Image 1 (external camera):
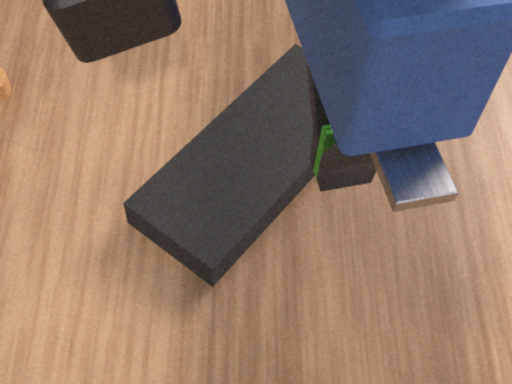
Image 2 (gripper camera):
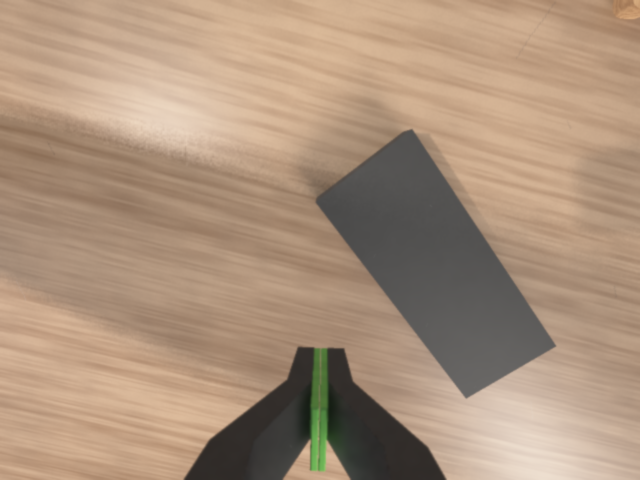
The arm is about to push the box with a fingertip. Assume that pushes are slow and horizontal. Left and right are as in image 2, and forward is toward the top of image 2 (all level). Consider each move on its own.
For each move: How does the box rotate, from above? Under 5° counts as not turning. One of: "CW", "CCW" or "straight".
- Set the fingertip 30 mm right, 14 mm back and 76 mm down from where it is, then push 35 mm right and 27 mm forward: straight
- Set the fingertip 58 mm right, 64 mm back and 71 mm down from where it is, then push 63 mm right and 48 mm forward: CCW
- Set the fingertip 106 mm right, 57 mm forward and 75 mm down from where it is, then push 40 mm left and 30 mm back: CCW
